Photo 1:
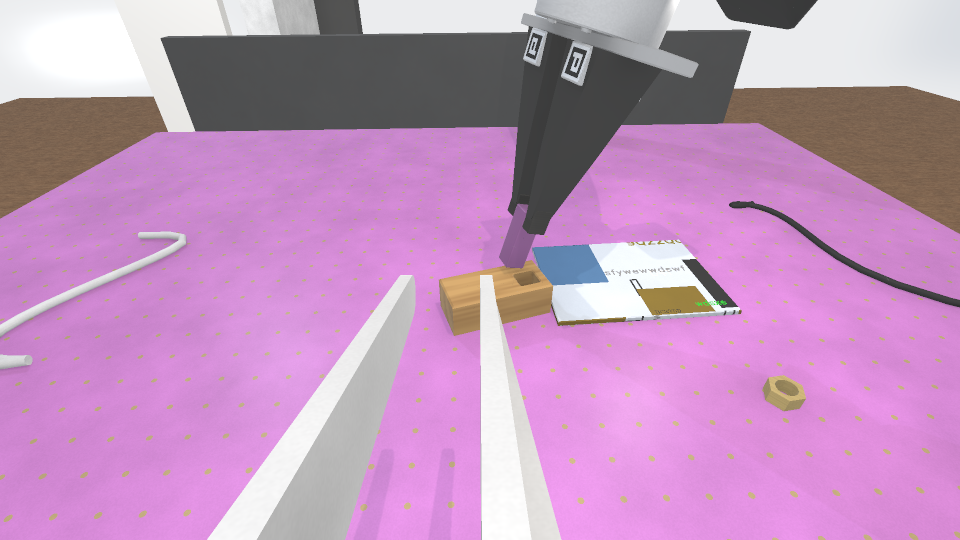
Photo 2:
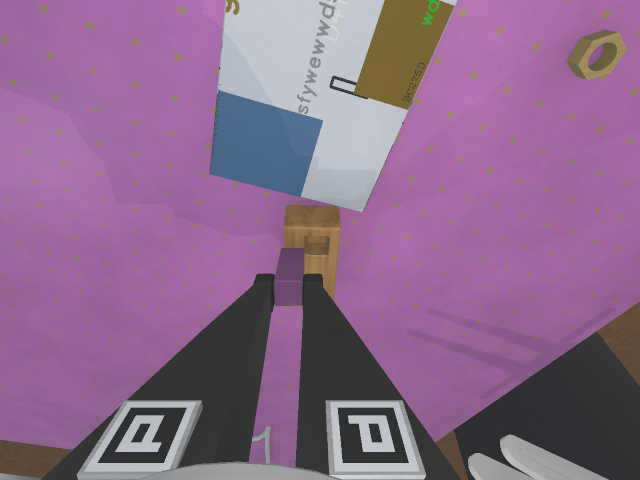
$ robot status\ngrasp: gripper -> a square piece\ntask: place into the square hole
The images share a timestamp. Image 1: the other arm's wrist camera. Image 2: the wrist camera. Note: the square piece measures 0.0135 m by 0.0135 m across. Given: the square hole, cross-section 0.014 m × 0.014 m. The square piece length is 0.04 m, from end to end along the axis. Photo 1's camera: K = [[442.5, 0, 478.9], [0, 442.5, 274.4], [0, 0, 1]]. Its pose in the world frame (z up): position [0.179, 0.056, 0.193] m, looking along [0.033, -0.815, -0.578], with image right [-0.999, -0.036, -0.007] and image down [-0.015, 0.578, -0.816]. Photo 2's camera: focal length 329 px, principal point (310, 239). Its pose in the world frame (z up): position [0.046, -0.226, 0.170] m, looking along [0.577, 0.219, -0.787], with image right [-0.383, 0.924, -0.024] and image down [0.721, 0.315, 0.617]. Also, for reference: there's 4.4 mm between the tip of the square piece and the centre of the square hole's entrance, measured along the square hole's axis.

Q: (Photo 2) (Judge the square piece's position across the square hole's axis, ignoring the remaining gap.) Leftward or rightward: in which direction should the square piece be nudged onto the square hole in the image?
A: Rightward
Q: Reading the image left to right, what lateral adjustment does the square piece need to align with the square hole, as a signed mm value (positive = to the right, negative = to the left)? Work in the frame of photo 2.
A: +13.3 mm
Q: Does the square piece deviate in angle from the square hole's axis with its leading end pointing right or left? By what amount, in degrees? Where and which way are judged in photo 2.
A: left, 0.4°
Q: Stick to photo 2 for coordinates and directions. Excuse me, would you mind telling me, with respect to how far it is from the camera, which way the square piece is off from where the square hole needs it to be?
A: Too far from the camera
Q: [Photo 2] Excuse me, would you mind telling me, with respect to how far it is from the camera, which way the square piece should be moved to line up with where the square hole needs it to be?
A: Nearer the camera
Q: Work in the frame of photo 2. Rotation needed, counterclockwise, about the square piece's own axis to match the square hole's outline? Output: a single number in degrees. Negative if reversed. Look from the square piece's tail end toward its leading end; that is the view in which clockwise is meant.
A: -1.2
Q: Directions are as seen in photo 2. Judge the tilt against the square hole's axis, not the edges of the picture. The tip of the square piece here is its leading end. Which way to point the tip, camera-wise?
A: Toward the camera.
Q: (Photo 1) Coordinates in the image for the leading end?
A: (510, 262)
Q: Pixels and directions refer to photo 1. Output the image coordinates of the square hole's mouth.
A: (526, 277)
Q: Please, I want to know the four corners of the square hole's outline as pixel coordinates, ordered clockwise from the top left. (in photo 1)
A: (512, 273), (531, 269), (540, 281), (521, 285)
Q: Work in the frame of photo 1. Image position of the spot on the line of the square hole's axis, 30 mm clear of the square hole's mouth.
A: (529, 238)
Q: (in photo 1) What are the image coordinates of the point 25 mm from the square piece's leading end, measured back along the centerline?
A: (522, 230)
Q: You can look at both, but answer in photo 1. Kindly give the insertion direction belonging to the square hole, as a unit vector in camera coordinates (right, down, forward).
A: [0.01, 0.82, 0.58]
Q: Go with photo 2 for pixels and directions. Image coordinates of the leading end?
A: (292, 258)
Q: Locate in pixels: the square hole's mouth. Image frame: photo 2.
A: (316, 246)
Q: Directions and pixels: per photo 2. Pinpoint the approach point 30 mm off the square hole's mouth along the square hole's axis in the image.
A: (315, 284)
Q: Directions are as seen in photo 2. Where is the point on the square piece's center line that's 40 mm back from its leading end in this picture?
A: (288, 294)
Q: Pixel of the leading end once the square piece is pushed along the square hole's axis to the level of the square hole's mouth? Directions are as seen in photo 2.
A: (293, 253)
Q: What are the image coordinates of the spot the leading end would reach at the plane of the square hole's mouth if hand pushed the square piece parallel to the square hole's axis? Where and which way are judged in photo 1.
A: (510, 268)
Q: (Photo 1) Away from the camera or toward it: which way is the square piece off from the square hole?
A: away
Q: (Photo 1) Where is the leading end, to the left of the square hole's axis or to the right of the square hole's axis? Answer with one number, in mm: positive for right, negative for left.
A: -10.9
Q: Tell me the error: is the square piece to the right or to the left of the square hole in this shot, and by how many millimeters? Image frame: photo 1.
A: To the left, 10.9 millimeters
